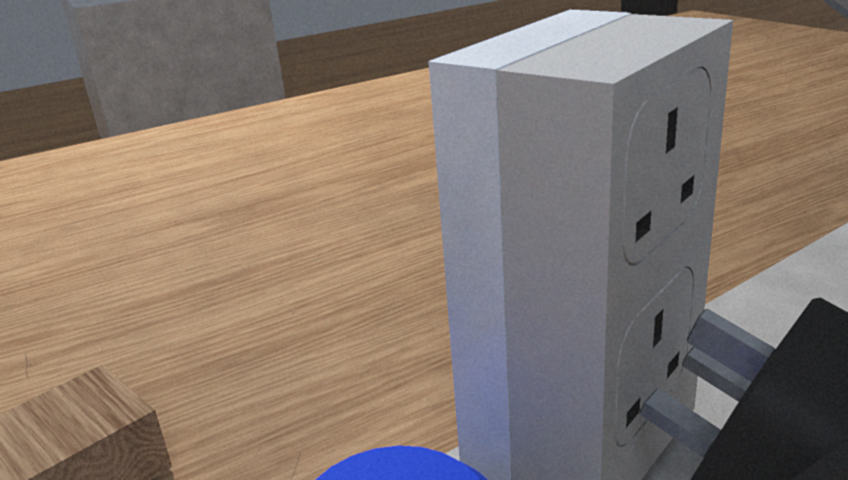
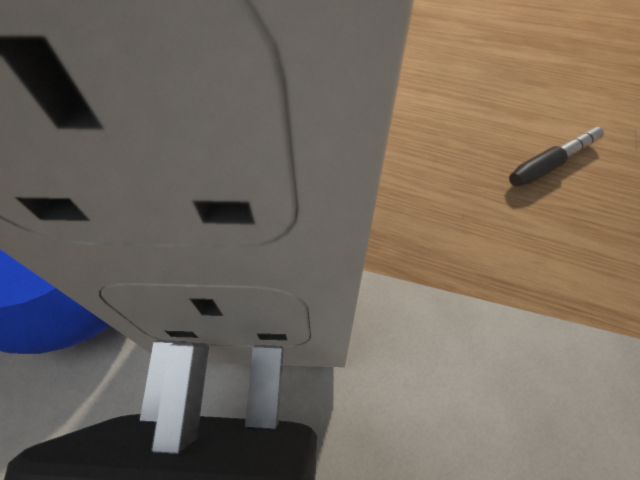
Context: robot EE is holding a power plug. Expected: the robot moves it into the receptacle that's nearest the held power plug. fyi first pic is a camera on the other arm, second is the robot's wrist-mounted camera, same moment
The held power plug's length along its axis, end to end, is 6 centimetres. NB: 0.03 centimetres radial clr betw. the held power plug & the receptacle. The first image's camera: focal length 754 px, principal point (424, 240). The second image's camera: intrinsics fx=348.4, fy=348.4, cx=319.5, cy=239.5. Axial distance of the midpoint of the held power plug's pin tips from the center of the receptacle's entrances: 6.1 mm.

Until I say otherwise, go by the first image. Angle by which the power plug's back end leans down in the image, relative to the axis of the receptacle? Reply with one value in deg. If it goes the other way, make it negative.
15

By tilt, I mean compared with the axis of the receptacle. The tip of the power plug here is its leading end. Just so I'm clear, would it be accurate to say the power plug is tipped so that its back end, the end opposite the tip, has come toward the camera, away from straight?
No

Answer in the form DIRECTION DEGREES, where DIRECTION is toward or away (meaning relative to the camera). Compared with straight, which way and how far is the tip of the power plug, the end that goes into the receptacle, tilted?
toward 10

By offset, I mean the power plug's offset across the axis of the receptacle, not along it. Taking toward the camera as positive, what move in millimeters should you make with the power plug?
-2.5 mm

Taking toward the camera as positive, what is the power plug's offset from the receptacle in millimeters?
2.5 mm
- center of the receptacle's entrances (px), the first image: (656, 355)
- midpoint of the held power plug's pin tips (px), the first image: (683, 347)
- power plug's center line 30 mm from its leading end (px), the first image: (811, 427)
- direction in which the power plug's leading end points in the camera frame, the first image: [-0.74, -0.49, 0.45]
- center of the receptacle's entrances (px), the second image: (216, 321)
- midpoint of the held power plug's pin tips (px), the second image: (205, 342)
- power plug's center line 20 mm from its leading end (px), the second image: (190, 457)
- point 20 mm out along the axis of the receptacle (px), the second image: (195, 424)
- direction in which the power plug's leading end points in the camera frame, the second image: [0.05, -0.96, 0.28]
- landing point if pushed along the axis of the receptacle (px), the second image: (211, 313)
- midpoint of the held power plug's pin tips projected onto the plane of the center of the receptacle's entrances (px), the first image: (657, 339)

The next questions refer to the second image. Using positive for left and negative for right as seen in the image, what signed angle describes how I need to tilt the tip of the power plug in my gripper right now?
-5°

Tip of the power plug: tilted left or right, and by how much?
Left by 5°
